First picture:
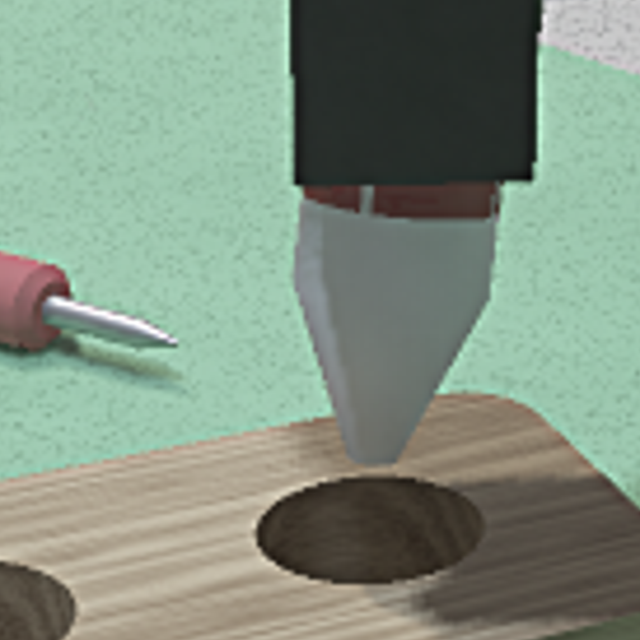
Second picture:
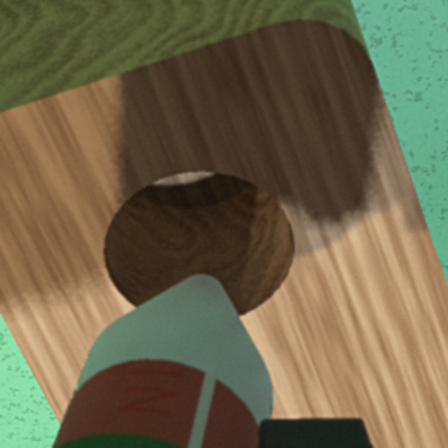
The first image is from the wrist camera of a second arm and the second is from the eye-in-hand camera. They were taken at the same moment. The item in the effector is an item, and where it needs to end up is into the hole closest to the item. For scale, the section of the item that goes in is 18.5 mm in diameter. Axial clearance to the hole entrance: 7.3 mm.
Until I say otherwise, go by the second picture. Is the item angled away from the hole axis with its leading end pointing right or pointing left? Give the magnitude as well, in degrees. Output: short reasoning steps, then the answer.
Leading end at [203, 292]
20 mm back along its center line: [171, 411]
If it were straight, that would be at [215, 434]
The difference has a component of 41.2 px left
At about 10.64 px/mm, that's 41.2 / 10.64 = 3.9 mm
Its back end leans asin(3.9 / 20) = 11° that way, so its leading end points right
=> Right, 11 deg

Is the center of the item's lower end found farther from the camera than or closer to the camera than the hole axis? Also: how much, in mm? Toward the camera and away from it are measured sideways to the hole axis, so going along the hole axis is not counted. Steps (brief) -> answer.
The second picture: leading end at [203, 292], hole at [199, 250]
The first picture: leading end at [372, 459], hole at [370, 528]
Let g be the gap along the axis, d the offset away from the second picture's camera, and s the offset to the right in the second picture
s ≈ 0.0 mm
In the second picture it looks 4.4 mm out along the axis: 0.63 g + 0.78 d = 4.4
In the first picture it looks 6.4 mm out along the axis: 0.88 g - 0.05 d - 0.47 s = 6.4
Solving: g = 7.3 mm, d = -0.2 mm
=> Closer, 0.2 mm

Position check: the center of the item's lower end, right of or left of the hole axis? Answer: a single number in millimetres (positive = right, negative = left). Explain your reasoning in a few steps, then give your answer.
Leading end at [203, 292], hole at [199, 250]
Gap along the axis ≈ 7.3 mm
Pushed straight in, it lands at [199, 249]
Its miss has a component of 0.2 px right
Scale that way ≈ 8.83 px/mm
Offset = 0.2 / 8.83 = 0.0 mm
=> 0.0

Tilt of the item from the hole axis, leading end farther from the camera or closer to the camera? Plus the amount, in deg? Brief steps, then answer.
Leading end at [203, 292]
20 mm back along its center line: [171, 411]
If it were straight, that would be at [215, 434]
The difference has a component of 22.0 px closer to the camera
At about 7.92 px/mm, that's 22.0 / 7.92 = 2.8 mm
Its back end leans asin(2.8 / 20) = 8° that way, so its leading end points farther from the camera
=> Farther, 8 deg
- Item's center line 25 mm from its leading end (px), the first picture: [401, 201]
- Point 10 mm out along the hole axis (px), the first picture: [369, 434]
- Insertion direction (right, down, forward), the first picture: [-0.04, 0.95, 0.32]
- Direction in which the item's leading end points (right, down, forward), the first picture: [-0.12, 0.99, 0.10]
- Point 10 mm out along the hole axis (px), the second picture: [204, 311]
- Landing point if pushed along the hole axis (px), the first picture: [372, 528]
